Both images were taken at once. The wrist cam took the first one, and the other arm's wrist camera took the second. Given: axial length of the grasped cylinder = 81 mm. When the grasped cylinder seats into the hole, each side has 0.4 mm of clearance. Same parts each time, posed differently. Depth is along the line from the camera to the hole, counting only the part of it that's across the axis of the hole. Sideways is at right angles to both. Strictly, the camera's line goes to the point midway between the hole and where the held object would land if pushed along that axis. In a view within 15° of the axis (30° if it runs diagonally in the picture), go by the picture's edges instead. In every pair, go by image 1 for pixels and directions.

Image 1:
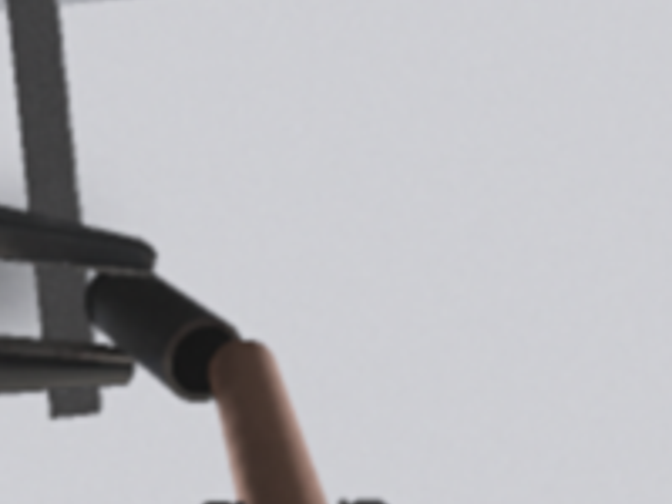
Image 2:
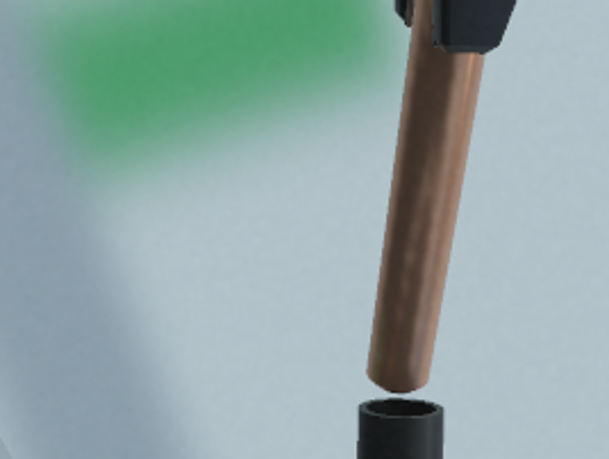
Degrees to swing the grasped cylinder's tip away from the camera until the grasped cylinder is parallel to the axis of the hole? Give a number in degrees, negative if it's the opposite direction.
-17
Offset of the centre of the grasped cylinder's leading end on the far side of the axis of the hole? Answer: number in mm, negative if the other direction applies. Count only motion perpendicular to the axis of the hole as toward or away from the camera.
4.1
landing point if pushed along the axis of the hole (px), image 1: [233, 361]
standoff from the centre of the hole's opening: 3.3 mm

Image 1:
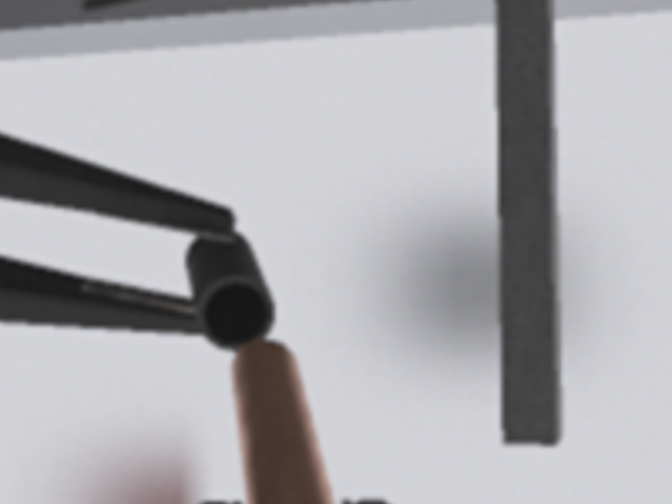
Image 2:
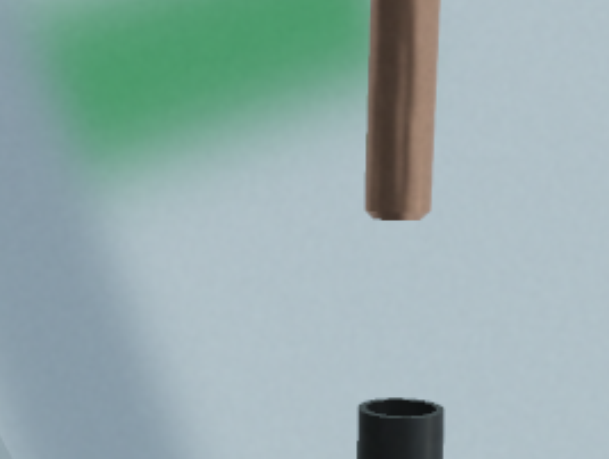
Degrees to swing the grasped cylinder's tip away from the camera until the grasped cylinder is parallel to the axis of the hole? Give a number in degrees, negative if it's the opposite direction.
-1
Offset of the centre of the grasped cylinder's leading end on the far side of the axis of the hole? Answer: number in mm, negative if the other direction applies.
-0.4
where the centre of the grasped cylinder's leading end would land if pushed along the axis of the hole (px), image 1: [244, 309]
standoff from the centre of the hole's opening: 29.1 mm

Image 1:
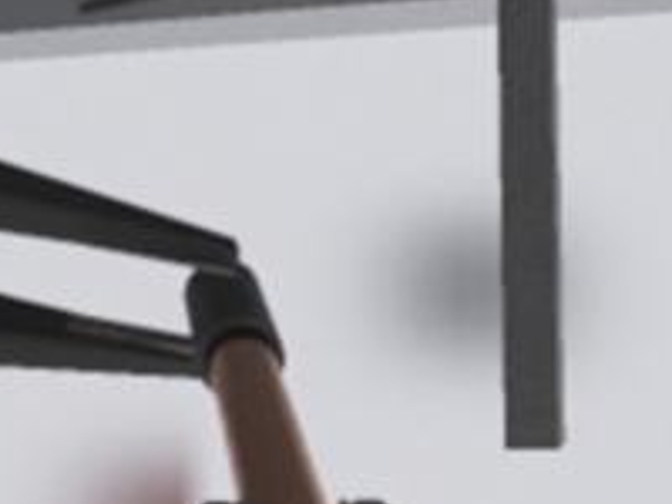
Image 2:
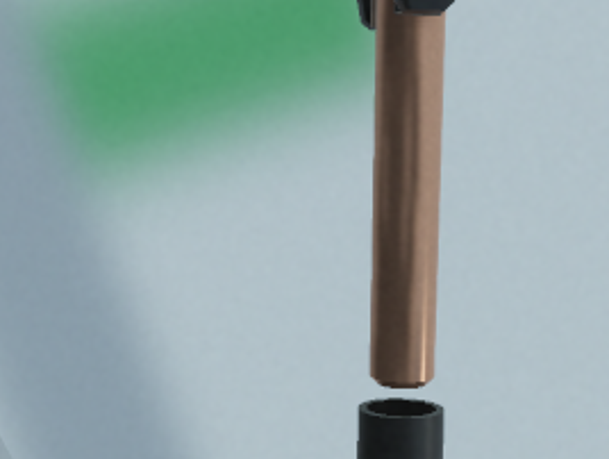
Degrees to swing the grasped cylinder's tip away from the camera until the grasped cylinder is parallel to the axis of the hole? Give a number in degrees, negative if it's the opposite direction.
0
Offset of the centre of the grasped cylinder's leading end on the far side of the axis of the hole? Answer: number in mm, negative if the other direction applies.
0.0
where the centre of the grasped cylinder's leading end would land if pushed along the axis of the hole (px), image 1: [240, 359]
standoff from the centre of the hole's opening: 3.8 mm

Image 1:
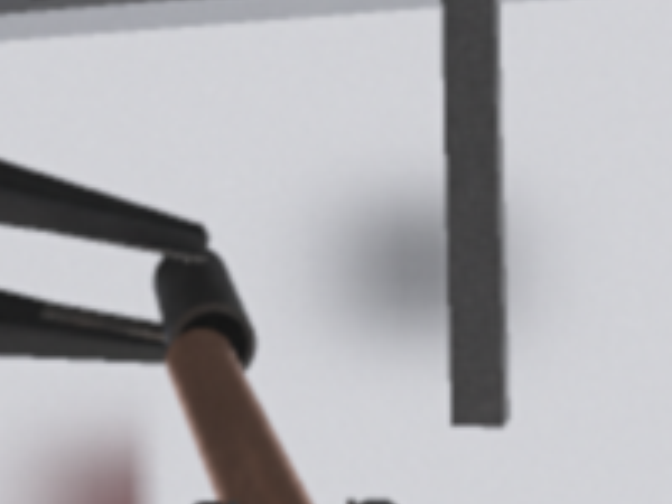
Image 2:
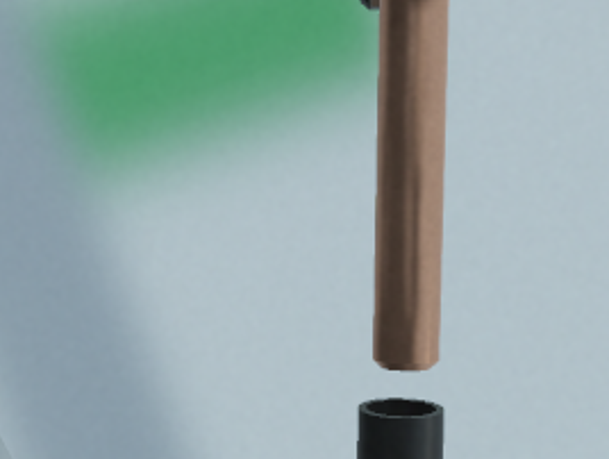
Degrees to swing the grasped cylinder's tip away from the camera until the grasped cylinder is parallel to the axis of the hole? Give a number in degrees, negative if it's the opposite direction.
2
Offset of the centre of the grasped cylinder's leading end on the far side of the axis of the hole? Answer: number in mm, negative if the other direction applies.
-1.3
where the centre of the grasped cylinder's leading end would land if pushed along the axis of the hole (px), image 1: [193, 342]
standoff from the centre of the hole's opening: 6.9 mm
